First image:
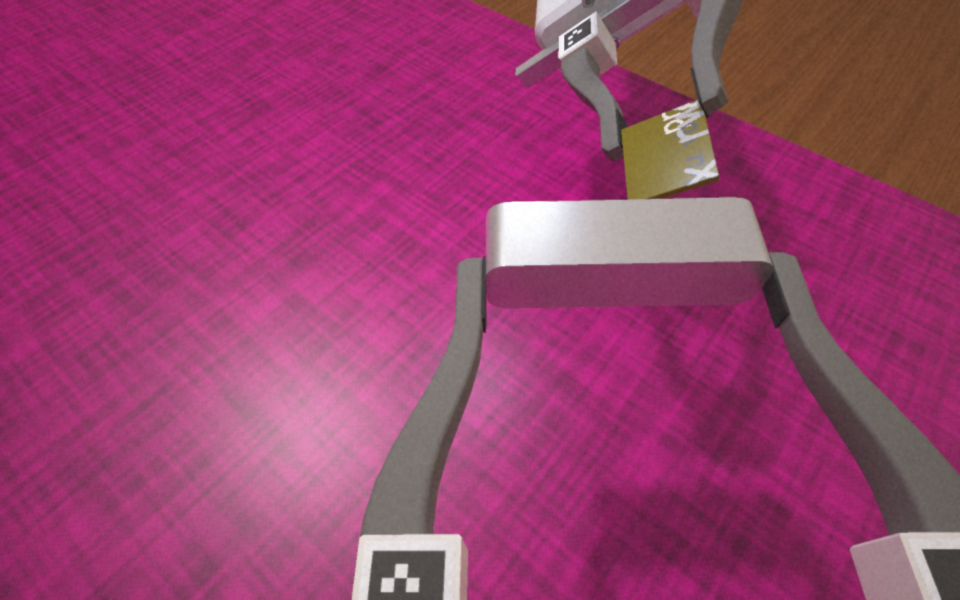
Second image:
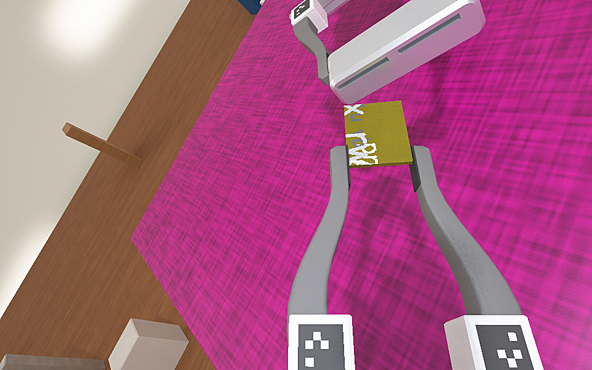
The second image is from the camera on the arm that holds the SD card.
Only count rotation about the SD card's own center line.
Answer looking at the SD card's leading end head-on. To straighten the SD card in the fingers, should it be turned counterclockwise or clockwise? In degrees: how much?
counterclockwise, 8 degrees
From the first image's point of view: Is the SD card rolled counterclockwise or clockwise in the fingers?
clockwise
